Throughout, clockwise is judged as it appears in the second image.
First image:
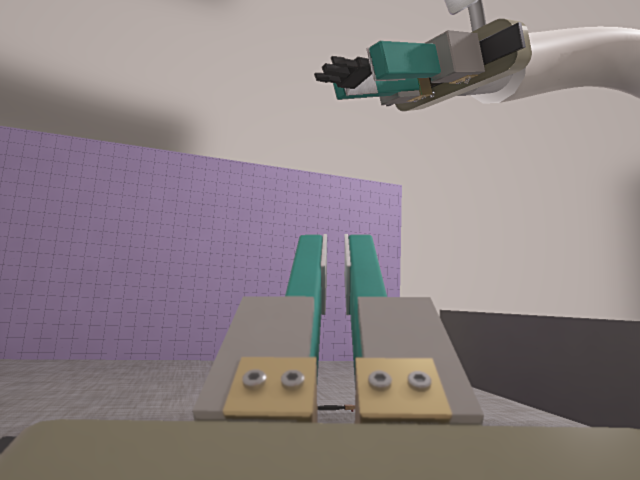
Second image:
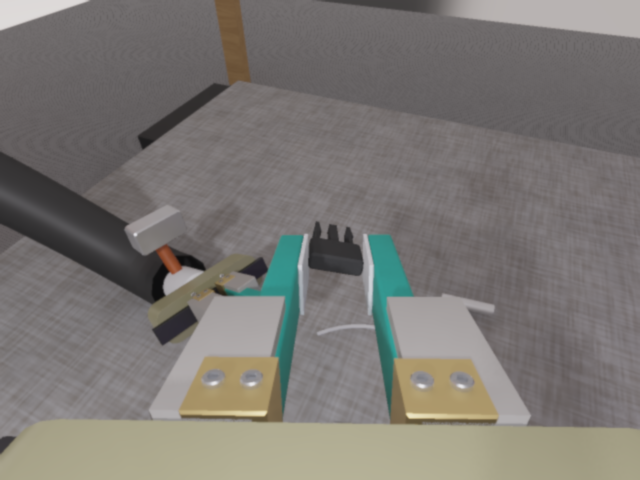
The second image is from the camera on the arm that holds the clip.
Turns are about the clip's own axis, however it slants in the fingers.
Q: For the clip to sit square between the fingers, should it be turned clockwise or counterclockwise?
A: counterclockwise
